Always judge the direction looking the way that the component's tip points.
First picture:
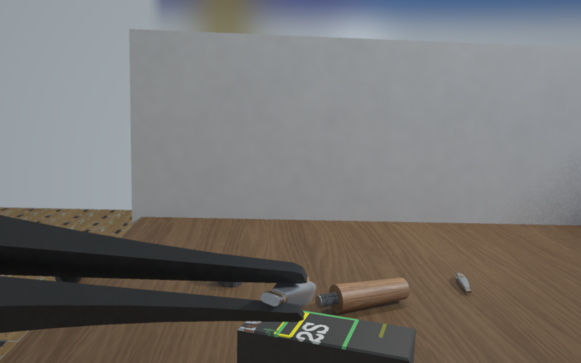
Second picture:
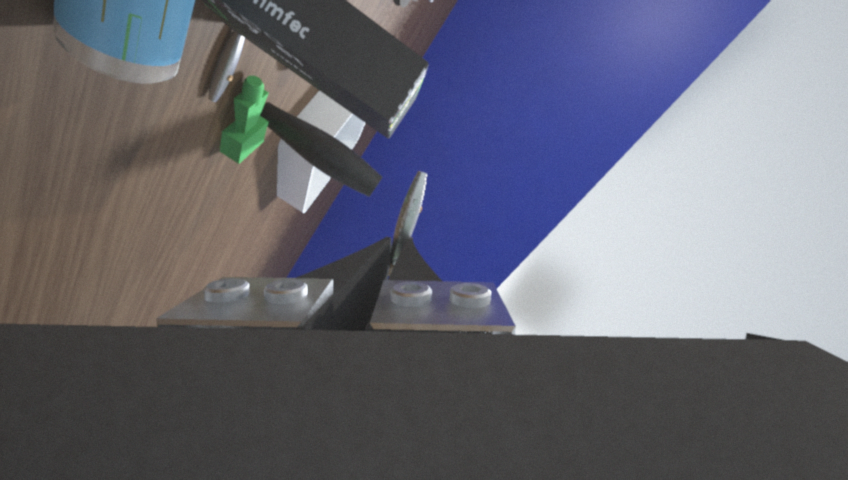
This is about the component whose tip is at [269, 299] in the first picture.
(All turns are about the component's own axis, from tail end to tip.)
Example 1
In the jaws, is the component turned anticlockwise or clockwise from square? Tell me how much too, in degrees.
Anticlockwise, 18 degrees
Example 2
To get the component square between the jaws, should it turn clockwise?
Yes
